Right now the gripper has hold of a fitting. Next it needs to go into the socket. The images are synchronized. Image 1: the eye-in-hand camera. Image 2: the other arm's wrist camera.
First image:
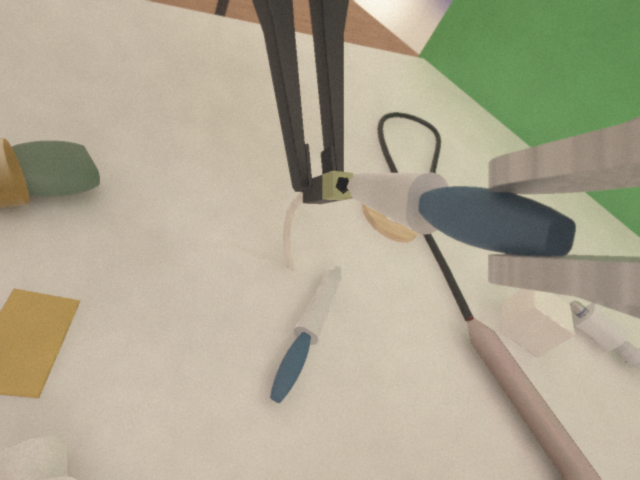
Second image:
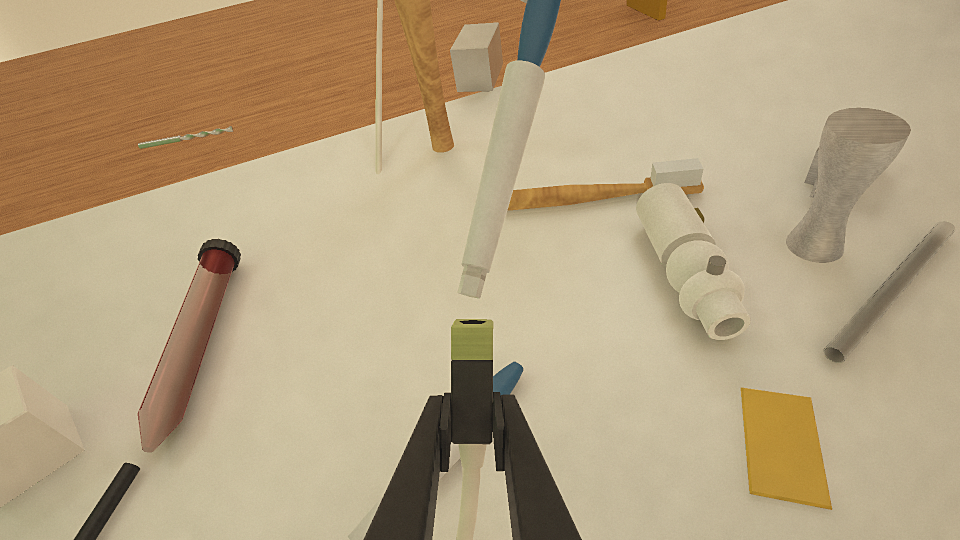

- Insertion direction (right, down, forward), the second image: [-0.01, 1.00, 0.07]
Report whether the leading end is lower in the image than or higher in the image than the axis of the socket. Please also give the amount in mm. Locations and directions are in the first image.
Lower, 1 mm
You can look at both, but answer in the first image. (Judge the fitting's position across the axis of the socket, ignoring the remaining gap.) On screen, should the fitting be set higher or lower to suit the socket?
higher
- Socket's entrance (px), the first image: (343, 184)
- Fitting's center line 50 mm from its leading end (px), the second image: (525, 73)
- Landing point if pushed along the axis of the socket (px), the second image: (468, 321)
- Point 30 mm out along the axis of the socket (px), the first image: (401, 170)
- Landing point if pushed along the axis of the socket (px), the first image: (345, 187)
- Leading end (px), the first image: (354, 185)
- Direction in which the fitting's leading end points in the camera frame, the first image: [-0.20, -0.20, 0.96]
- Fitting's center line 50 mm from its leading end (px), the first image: (429, 204)
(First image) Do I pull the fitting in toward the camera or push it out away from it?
Pull it in toward the camera, 1 mm.
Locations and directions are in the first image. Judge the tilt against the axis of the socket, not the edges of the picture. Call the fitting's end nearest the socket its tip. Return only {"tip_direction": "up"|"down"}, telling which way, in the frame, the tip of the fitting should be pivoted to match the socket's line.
{"tip_direction": "down"}
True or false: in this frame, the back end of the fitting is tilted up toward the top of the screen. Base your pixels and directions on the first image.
False
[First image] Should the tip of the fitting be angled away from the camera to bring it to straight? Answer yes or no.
no
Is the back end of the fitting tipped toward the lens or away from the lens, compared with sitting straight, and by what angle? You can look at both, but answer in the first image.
Toward the lens, 16°
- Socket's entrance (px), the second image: (472, 322)
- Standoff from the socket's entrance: 5 mm
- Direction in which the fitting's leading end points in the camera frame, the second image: [-0.24, 0.96, -0.13]
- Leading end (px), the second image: (468, 295)
